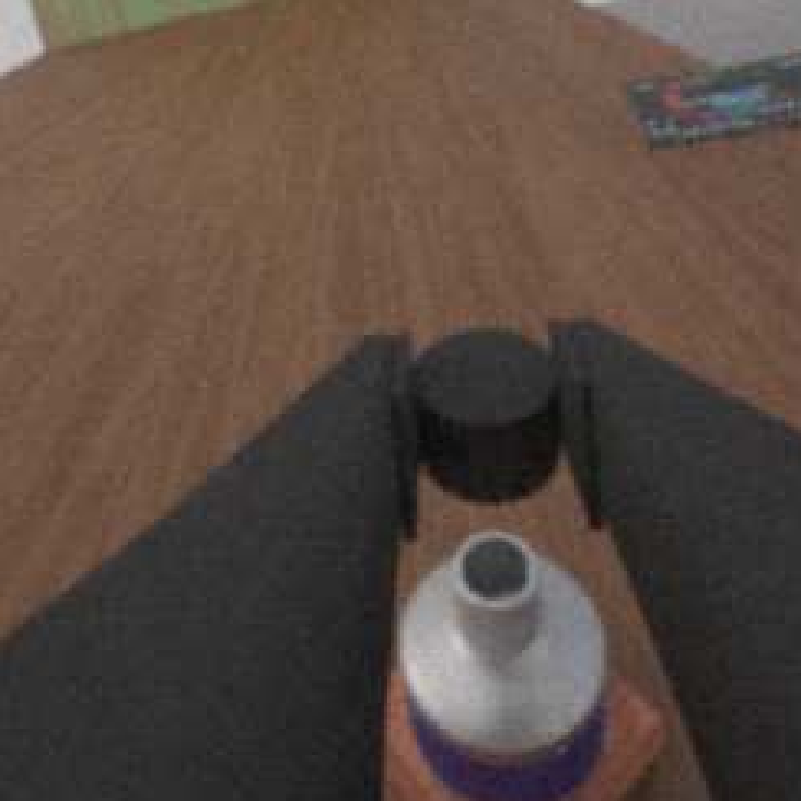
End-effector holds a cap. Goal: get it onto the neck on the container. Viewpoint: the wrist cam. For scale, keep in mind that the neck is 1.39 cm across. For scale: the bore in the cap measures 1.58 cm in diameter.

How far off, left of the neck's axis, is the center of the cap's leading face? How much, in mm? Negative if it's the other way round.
-1
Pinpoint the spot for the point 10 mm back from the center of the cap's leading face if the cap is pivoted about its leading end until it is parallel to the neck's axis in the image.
[485, 393]
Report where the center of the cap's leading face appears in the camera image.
[489, 448]
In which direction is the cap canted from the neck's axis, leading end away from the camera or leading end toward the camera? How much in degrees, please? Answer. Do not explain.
Toward, 3°
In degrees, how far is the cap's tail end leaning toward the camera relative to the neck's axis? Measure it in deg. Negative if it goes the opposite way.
-3
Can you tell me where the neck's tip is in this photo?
[495, 568]
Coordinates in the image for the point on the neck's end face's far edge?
[492, 530]
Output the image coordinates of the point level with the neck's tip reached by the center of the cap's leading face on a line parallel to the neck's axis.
[502, 607]
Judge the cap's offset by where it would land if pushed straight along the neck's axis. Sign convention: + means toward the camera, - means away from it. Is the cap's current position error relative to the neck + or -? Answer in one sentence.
The error is +.
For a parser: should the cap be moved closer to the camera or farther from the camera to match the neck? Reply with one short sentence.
It should be moved farther from the camera.
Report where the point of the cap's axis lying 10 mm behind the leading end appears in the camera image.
[485, 390]
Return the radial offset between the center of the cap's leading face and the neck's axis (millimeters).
7 mm
